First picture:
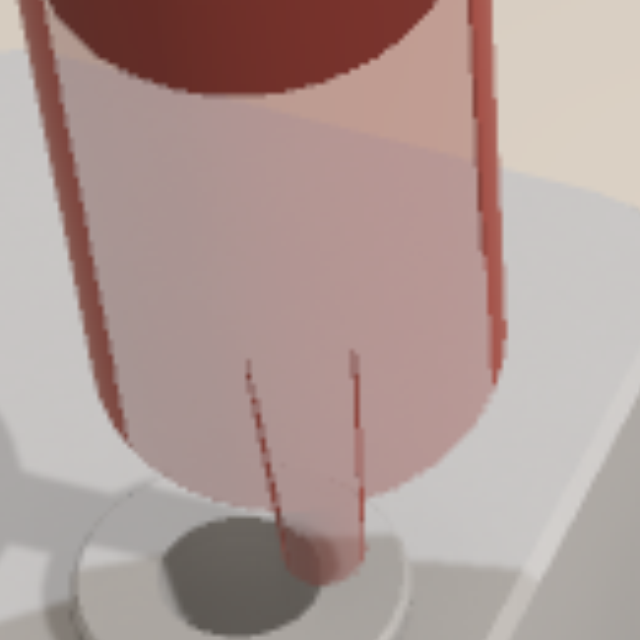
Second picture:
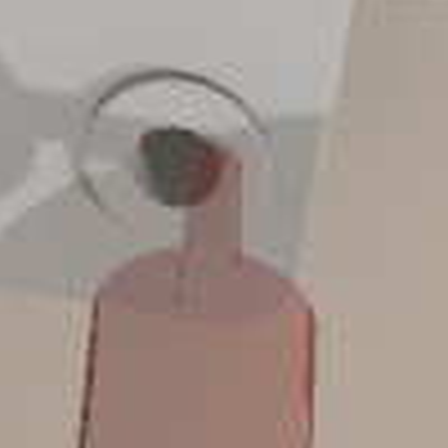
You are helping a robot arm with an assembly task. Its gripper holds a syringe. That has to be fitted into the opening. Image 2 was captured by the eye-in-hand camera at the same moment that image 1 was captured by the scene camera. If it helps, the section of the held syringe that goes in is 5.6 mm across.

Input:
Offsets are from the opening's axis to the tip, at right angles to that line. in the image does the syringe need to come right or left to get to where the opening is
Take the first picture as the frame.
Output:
left
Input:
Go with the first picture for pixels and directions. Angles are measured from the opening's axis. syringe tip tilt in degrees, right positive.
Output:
3
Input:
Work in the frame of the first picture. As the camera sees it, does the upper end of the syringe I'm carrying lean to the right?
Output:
No
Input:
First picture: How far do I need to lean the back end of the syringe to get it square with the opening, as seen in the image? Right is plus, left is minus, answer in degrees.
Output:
3°
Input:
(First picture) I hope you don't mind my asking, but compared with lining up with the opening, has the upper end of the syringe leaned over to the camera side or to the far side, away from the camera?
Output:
Camera side
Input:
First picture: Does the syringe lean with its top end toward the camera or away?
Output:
toward
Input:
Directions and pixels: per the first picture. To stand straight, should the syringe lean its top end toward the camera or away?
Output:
away
